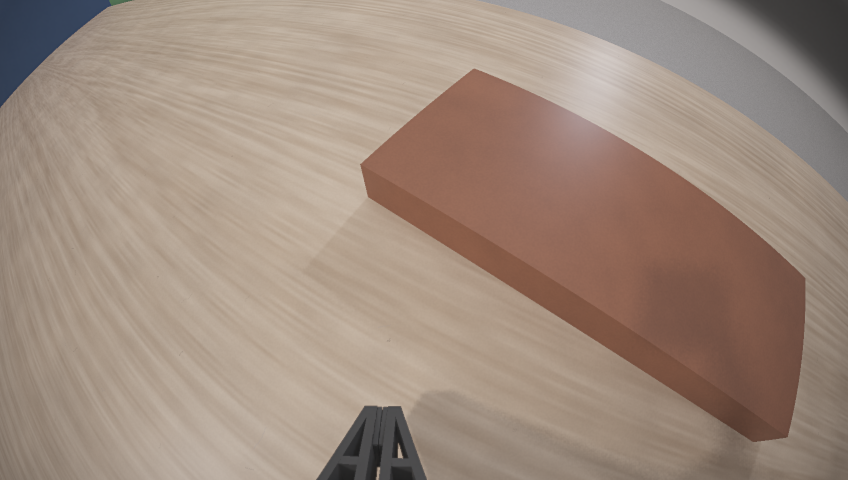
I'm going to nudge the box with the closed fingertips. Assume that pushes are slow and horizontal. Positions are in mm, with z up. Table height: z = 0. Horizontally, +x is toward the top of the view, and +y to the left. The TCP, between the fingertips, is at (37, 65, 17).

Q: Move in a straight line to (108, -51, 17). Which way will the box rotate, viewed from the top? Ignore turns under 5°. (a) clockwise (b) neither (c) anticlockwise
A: b

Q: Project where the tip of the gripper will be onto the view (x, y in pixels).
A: (664, 216)

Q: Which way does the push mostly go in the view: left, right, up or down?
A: right

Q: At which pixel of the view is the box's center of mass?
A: (634, 241)
